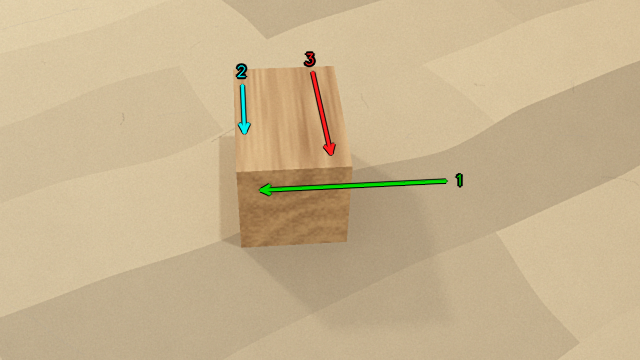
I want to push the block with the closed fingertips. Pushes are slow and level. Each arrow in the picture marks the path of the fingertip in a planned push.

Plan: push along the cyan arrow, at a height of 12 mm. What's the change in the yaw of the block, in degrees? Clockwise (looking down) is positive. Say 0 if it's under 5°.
-17
